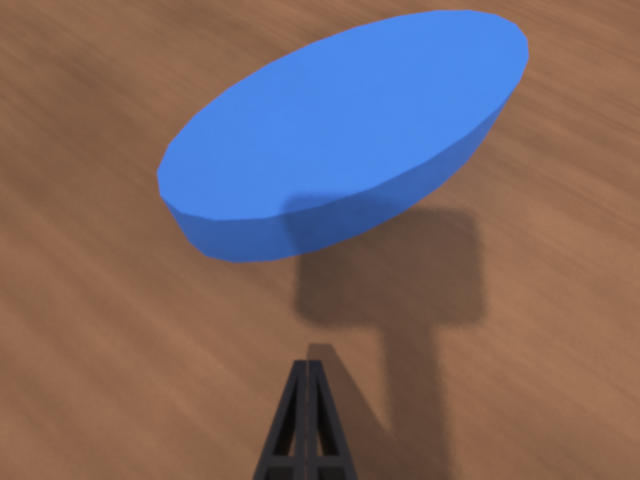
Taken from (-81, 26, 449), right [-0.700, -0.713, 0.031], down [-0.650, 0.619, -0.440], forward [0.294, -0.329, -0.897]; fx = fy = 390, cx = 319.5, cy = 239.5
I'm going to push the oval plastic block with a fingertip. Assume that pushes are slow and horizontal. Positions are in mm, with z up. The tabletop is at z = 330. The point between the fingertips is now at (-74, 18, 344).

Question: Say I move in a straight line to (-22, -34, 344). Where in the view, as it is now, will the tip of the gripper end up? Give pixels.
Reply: (313, 152)

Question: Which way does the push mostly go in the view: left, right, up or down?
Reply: up

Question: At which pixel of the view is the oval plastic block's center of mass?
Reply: (358, 128)

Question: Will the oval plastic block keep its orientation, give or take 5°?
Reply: No
